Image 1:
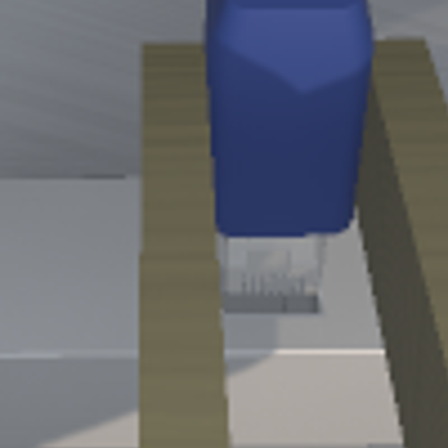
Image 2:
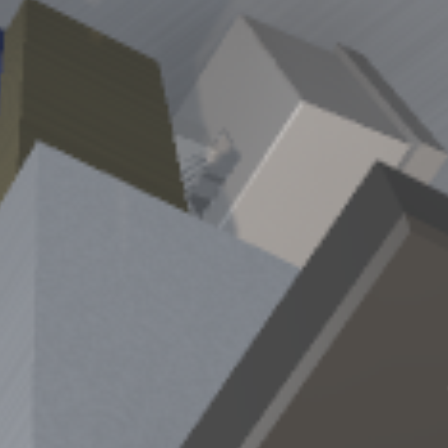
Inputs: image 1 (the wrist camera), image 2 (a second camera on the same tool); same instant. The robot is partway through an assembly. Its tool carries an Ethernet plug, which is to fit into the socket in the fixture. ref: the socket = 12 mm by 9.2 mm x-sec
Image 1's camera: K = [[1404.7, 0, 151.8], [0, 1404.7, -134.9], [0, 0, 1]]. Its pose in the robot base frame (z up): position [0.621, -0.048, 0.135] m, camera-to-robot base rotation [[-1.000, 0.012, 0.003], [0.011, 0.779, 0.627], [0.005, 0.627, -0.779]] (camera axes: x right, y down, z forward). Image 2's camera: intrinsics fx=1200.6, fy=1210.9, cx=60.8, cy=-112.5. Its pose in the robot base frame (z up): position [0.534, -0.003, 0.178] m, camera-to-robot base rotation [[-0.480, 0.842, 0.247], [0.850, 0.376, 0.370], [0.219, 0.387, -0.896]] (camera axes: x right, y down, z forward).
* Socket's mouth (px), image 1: (269, 289)
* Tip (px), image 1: (271, 272)
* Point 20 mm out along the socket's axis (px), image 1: (276, 188)
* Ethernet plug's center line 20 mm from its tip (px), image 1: (278, 167)
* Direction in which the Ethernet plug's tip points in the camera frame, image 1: [0.01, 0.78, 0.62]
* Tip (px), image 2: (192, 168)
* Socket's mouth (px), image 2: (211, 174)
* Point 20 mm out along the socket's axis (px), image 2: (105, 136)
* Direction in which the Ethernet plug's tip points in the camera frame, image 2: [0.85, 0.38, 0.37]
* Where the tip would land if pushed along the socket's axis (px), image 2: (211, 174)
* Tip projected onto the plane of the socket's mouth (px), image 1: (269, 289)
